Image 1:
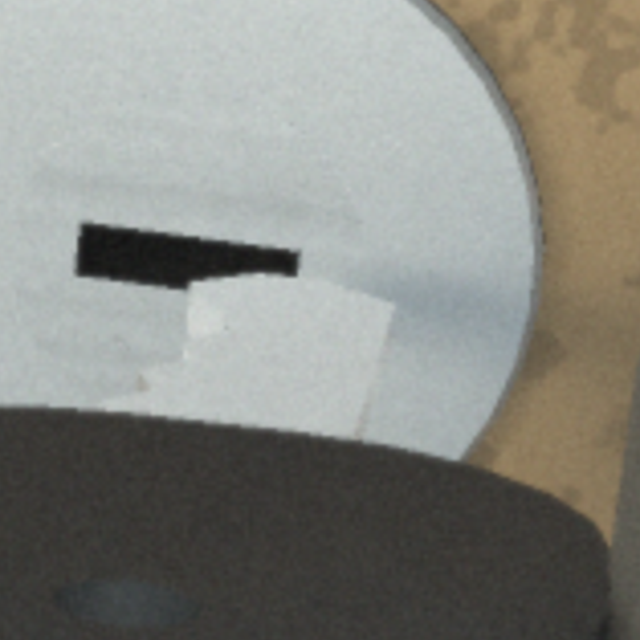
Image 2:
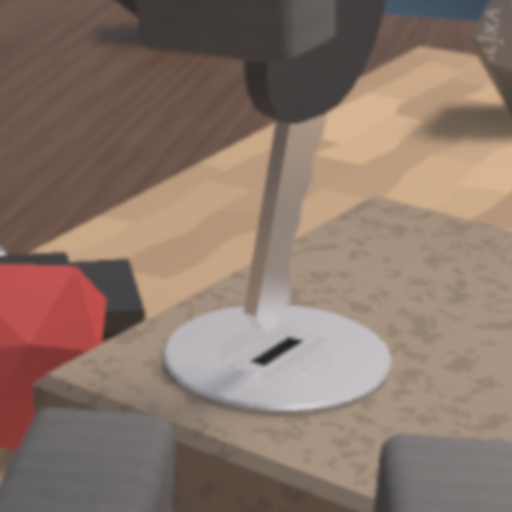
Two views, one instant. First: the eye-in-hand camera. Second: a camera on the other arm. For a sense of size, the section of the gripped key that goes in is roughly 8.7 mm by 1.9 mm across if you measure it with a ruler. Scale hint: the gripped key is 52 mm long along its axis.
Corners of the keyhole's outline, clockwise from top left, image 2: x=248, y=361, x=288, y=336, x=304, y=341, x=264, y=367
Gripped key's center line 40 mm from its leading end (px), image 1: x=157, y=581
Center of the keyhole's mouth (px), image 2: x=276, y=351
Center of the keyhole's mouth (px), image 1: x=186, y=263

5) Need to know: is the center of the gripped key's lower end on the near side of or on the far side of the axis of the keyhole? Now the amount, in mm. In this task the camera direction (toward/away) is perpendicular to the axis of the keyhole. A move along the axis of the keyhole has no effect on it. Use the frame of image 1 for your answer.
Near side, 1.0 mm

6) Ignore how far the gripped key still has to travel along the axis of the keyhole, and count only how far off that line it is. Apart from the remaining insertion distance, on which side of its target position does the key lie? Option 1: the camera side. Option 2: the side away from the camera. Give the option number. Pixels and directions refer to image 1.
1
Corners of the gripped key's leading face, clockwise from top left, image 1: x=258, y=273, x=324, y=280, x=319, y=326, x=254, y=319

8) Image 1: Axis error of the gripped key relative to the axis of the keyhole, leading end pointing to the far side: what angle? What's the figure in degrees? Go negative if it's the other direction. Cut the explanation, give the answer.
5.8
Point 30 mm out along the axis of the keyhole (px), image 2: x=287, y=119
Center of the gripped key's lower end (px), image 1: x=289, y=300
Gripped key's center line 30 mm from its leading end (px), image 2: x=308, y=84

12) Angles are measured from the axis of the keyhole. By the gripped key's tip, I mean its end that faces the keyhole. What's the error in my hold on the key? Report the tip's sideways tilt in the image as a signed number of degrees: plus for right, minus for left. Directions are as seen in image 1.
4.3°

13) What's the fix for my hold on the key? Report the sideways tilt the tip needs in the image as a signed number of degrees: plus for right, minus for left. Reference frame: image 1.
-4.3°

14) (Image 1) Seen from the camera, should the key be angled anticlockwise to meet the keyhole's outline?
No

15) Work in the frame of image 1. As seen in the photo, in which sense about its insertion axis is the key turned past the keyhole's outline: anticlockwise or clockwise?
anticlockwise
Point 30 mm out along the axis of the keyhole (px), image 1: x=127, y=533
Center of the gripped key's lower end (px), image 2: x=264, y=326
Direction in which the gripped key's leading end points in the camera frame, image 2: [-0.14, 0.82, 0.55]
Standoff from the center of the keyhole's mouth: 5.5 mm
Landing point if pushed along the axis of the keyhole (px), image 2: x=262, y=365
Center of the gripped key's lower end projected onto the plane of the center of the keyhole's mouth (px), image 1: x=294, y=258

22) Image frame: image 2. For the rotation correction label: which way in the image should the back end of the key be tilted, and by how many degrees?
Left, 7.2°

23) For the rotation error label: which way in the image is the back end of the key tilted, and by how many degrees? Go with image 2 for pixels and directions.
Right, 7.2°

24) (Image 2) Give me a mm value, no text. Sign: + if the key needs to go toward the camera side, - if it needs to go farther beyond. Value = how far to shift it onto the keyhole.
-4.1

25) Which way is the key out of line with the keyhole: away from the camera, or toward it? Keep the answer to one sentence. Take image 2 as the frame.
It is out of line toward the camera.
